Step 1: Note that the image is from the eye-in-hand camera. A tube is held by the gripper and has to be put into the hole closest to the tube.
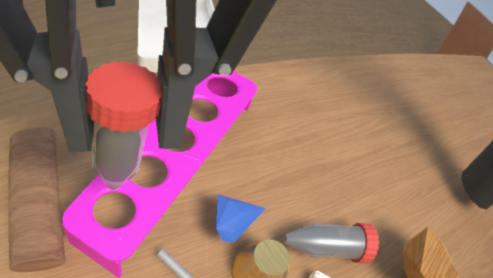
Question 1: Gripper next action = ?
Swing the tube's tail end 6.2° left, pivoting on its bottom. Move the tube 3 mm away from the camera. Then push it straight in.
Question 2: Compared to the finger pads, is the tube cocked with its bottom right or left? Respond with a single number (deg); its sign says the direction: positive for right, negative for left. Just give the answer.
-6.3
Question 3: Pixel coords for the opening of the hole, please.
(114, 208)
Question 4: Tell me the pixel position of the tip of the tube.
(113, 185)
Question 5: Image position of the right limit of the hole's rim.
(135, 205)
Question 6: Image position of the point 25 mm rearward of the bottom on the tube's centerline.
(116, 159)
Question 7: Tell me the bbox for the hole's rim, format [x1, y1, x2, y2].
[92, 189, 135, 227]
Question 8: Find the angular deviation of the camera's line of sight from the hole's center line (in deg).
29.8
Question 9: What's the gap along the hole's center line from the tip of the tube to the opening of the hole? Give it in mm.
32 mm
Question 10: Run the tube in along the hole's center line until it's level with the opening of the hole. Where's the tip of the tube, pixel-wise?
(115, 212)
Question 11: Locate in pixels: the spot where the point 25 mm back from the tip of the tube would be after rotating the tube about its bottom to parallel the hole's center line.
(110, 159)
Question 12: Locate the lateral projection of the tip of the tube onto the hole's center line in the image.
(111, 180)
